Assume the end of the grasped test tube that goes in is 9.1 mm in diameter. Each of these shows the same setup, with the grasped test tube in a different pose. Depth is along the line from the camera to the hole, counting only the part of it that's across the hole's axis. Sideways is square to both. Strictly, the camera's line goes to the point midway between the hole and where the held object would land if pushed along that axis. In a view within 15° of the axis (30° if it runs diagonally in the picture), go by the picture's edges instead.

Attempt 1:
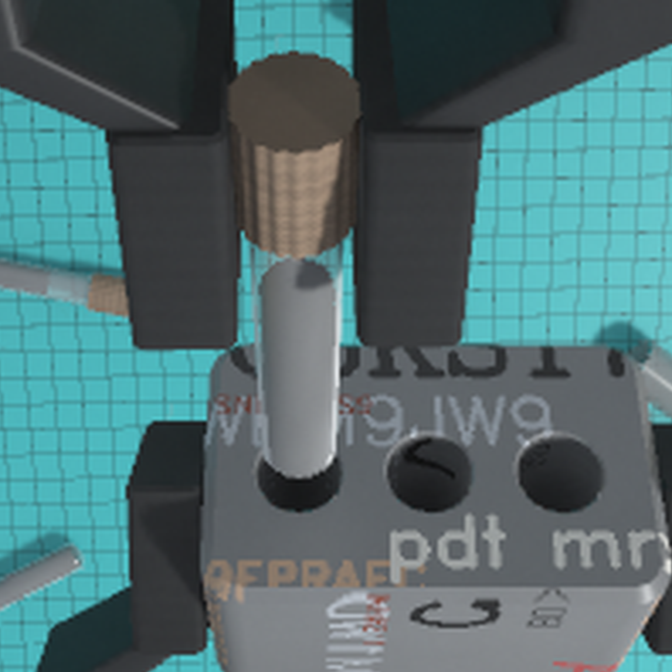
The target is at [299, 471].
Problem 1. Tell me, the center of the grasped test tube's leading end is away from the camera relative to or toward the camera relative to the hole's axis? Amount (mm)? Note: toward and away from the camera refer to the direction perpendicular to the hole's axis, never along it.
0.0 mm

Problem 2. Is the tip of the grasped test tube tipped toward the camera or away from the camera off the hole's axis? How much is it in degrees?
0.0°

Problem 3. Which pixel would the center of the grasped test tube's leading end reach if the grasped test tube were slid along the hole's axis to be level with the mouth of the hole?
[299, 471]

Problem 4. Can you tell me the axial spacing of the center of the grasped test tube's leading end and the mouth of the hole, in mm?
6.5 mm

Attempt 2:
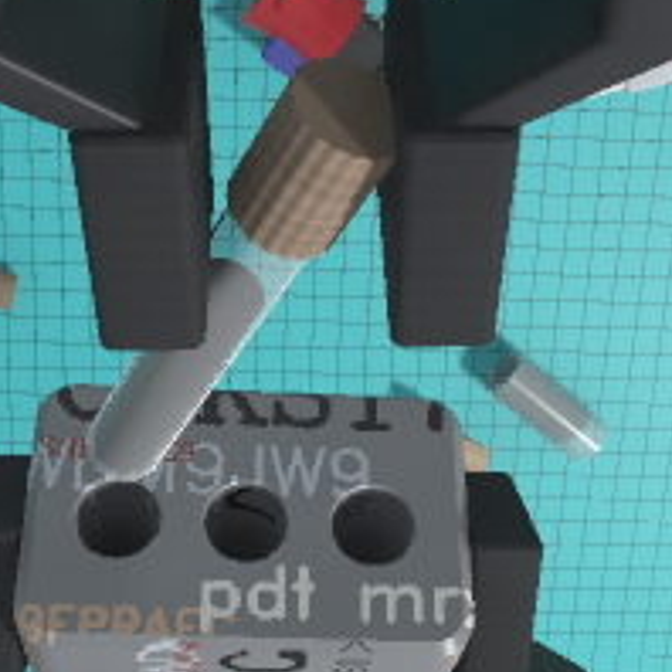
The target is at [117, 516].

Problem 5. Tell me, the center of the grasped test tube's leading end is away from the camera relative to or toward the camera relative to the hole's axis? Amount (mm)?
Away, 1.6 mm

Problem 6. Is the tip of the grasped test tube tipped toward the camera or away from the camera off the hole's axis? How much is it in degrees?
Toward, 1.3°

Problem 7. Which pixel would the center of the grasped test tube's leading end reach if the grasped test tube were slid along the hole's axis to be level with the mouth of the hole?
[125, 504]

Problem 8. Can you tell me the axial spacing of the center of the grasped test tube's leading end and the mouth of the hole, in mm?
15.9 mm

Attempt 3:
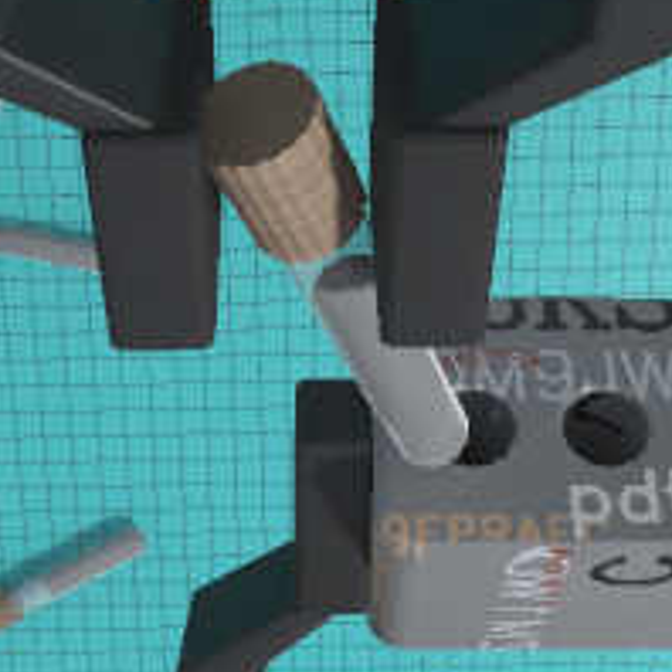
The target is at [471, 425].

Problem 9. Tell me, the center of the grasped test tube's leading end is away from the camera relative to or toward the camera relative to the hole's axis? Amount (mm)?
Toward, 3.2 mm

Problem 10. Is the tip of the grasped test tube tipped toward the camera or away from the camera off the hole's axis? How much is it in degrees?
Away, 5.0°

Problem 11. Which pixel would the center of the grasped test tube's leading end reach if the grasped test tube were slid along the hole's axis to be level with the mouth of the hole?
[432, 441]

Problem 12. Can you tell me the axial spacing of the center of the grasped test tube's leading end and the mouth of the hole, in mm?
1.4 mm

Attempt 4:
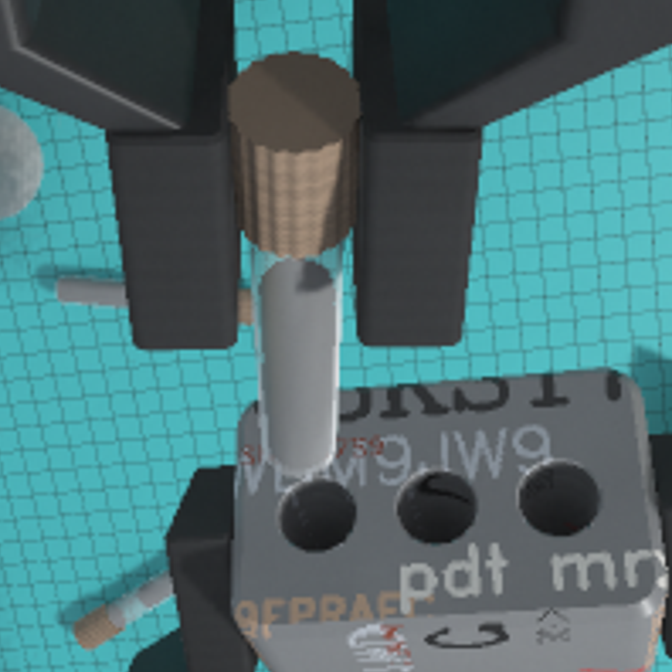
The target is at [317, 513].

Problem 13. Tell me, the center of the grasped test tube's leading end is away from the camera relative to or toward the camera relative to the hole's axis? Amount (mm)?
Toward, 1.7 mm

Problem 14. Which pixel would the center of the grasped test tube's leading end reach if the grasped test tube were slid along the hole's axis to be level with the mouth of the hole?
[329, 521]

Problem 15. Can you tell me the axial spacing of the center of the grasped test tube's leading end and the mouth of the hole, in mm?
23.7 mm

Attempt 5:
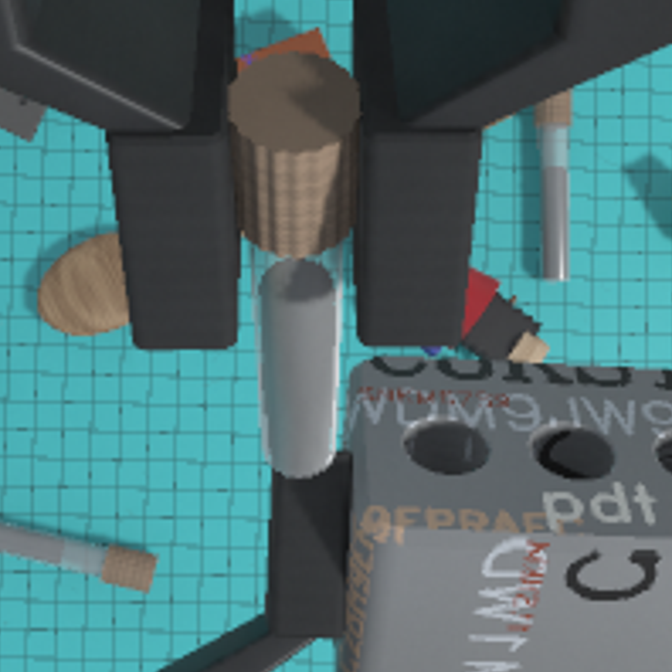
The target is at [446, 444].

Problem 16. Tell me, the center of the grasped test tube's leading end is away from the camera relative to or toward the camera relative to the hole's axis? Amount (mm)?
Toward, 9.0 mm

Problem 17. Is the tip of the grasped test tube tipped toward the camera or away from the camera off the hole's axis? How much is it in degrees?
Away, 21.6°

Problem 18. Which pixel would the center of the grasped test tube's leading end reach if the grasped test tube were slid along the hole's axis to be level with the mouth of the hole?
[296, 472]

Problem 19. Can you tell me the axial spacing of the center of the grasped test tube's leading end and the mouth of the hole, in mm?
4.1 mm

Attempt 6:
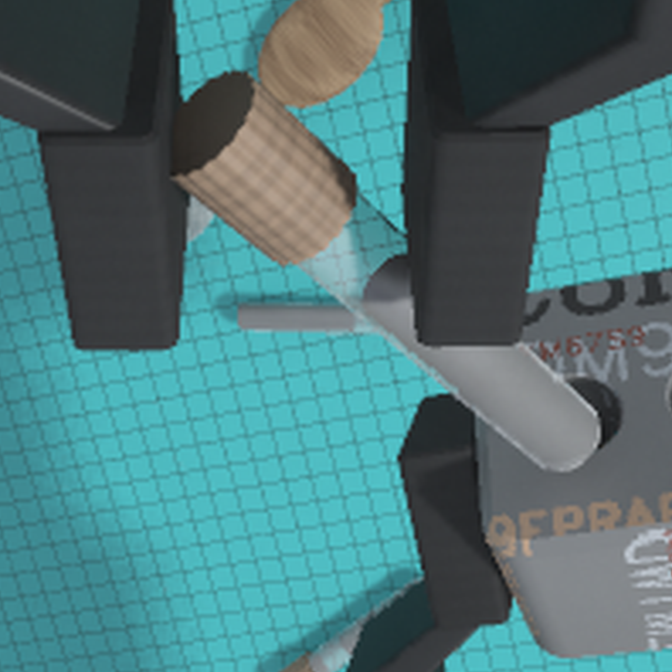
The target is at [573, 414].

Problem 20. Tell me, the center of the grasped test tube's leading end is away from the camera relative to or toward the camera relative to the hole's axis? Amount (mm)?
Toward, 4.2 mm

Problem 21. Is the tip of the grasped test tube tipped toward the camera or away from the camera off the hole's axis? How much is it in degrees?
Toward, 6.5°

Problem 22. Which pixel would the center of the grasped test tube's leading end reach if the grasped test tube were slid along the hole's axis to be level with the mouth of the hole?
[571, 447]

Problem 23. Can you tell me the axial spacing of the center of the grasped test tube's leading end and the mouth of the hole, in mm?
1.9 mm
